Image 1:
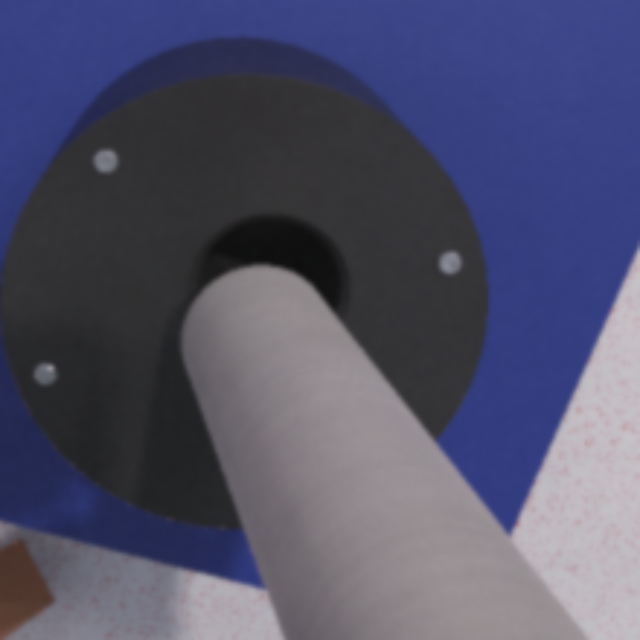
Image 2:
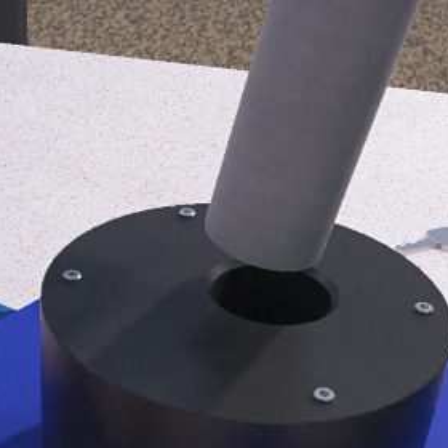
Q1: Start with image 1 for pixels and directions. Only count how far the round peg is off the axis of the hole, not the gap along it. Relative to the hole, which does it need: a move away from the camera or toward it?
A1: toward
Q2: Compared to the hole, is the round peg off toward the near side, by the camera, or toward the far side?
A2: Toward the far side, 3.3 mm.
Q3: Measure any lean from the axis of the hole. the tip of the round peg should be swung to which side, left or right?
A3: right
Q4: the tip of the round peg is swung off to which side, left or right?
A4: left
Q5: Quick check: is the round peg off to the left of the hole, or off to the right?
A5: It's off to the left.
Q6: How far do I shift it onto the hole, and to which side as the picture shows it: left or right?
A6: 4.0 mm to the right
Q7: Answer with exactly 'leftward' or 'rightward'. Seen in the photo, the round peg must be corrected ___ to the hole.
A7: rightward
